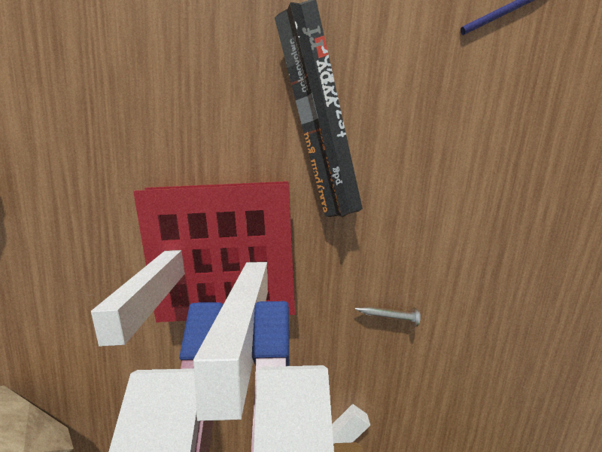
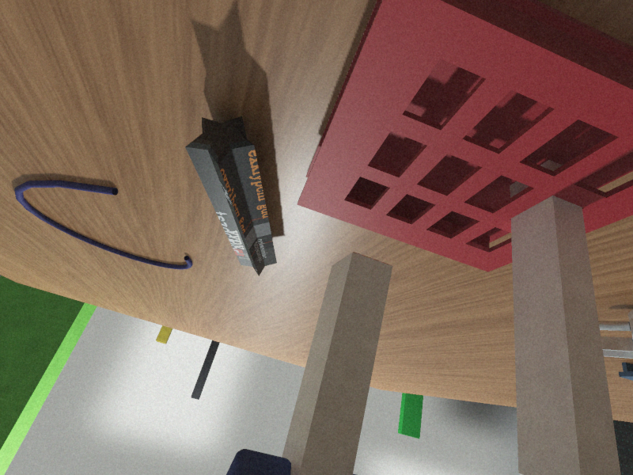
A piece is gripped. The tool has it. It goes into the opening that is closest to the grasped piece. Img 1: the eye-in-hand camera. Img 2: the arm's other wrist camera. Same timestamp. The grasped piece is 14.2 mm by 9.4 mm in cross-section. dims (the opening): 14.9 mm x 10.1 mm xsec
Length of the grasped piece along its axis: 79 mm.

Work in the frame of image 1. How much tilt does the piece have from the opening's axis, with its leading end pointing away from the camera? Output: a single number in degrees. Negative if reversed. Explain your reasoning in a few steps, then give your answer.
If it were straight, the piece would be seen about 24° from end-on
It's seen about 18° from end-on
Its rear end leans 24 - 18 = 6° nearer to the camera, so its leading end points further from the camera
=> 6
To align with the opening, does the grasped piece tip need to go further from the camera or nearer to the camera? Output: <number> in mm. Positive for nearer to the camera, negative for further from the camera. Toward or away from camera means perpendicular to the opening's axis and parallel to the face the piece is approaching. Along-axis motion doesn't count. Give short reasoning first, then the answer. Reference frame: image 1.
Image 1: leading end at (257, 277), opening at (258, 258)
Image 2: leading end at (360, 264), opening at (395, 156)
Let g be the gap along the axis, d the offset away from image 1's camera, and s the offset to the right in image 1
s ≈ 2.0 mm
In image 1 it looks 8.2 mm out along the axis: 0.35 g + 0.94 d - 0.01 s = 8.2
In image 2 it looks 24.9 mm out along the axis: 0.74 g - 0.52 d - 0.42 s = 24.9
Solving: g = 32.4 mm, d = -3.3 mm
=> -3.3
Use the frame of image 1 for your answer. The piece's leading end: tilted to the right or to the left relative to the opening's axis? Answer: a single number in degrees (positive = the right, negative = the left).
2
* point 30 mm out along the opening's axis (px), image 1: (251, 280)
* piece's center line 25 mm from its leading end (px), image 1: (250, 296)
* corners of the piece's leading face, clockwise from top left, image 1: (246, 262), (267, 262), (267, 291), (247, 291)
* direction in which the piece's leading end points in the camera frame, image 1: [-0.03, -0.14, 0.99]
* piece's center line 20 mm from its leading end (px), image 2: (339, 353)
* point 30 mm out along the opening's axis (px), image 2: (378, 255)
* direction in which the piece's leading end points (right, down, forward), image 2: [0.26, -0.90, 0.34]
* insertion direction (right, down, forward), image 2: [0.24, -0.87, 0.44]
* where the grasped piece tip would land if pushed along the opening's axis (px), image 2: (381, 158)
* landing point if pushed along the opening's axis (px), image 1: (263, 254)
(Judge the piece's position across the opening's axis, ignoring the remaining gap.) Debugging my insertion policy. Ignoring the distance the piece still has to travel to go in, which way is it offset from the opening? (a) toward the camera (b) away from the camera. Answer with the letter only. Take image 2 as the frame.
b
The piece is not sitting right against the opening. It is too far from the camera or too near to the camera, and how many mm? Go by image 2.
Too far from the camera, by 1.5 mm.
